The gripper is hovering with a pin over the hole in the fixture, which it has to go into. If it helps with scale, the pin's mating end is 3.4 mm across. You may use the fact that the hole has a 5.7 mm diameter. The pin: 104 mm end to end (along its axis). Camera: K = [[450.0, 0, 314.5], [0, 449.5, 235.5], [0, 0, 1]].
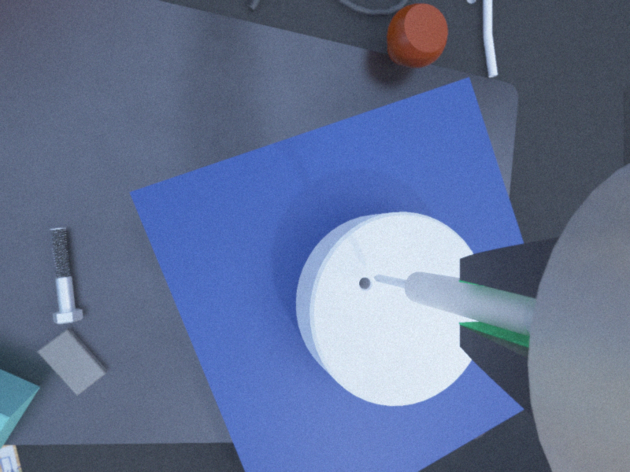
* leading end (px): (374, 277)
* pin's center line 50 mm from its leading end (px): (430, 289)
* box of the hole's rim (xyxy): [359, 277, 371, 289]
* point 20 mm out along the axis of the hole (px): (383, 288)
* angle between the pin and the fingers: 0°
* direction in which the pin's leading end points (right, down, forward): [-0.27, 0.00, 0.96]
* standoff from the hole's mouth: 5.2 mm
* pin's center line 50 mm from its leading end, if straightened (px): (430, 289)
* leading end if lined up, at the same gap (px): (369, 284)
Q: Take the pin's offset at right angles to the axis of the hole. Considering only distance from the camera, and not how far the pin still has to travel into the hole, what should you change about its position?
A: Move it closer to the camera
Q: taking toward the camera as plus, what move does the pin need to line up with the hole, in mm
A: +1.2 mm
